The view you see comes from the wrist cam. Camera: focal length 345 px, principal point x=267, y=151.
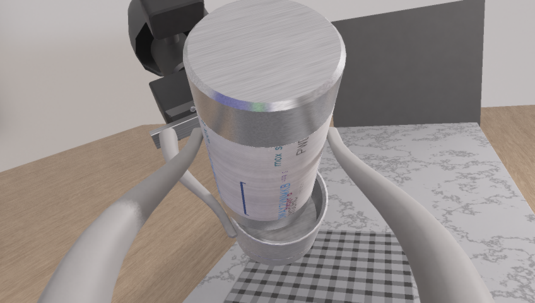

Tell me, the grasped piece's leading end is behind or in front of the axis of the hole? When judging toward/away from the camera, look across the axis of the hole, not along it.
Behind
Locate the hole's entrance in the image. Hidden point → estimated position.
x=277, y=194
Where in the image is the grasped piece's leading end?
x=265, y=186
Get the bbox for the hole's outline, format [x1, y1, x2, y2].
[231, 155, 322, 240]
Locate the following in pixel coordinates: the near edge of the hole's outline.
x=276, y=240
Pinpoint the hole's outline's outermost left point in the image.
x=231, y=193
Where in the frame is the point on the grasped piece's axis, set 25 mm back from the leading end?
x=265, y=167
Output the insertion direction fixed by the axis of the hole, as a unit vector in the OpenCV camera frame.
[0.00, 0.51, 0.86]
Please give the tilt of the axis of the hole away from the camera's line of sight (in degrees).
23
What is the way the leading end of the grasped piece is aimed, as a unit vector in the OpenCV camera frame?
[0.00, 0.53, 0.85]
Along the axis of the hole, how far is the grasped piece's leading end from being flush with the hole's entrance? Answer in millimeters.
8 mm
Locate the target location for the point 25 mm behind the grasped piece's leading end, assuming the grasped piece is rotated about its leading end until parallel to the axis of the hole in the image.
x=265, y=168
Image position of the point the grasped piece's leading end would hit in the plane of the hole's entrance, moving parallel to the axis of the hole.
x=265, y=192
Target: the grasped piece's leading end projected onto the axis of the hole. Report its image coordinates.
x=277, y=189
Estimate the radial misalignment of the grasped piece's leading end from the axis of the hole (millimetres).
8
